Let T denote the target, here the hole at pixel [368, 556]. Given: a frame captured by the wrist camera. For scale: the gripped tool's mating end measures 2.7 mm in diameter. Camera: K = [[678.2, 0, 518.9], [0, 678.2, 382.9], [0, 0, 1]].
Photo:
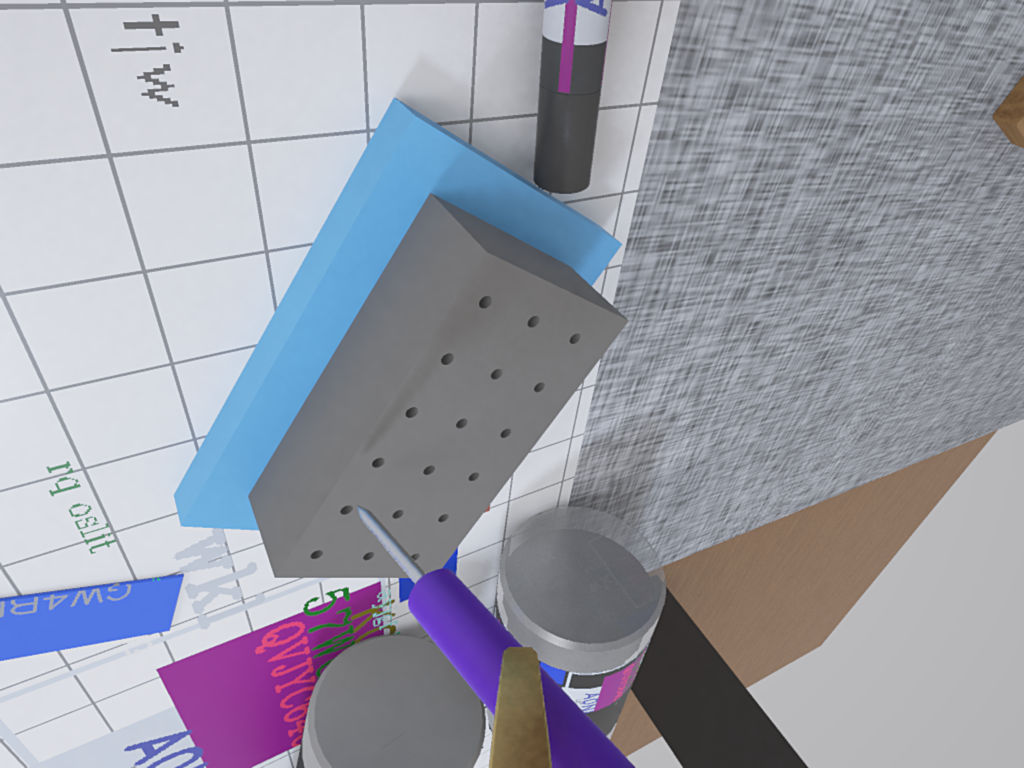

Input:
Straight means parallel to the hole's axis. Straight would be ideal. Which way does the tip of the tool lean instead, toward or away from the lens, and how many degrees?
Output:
Away from the lens, 11°
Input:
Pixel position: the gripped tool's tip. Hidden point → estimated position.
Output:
[357, 506]
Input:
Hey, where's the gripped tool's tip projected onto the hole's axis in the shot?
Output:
[380, 582]
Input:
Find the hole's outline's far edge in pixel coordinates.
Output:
[370, 559]
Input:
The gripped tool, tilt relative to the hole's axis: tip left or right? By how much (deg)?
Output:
10° left
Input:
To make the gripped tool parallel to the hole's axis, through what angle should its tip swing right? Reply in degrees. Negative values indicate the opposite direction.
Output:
10
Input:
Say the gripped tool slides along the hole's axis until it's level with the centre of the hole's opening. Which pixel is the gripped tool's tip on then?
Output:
[344, 478]
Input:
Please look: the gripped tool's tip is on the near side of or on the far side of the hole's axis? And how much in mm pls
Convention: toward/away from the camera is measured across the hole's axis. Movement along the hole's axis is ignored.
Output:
31.7 mm to the near side
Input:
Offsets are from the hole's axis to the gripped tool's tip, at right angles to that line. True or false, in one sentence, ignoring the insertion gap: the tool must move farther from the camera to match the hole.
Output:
True, it must move farther from the camera.
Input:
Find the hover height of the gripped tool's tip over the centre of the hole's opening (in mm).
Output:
8.7
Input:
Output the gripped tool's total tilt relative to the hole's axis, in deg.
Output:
15
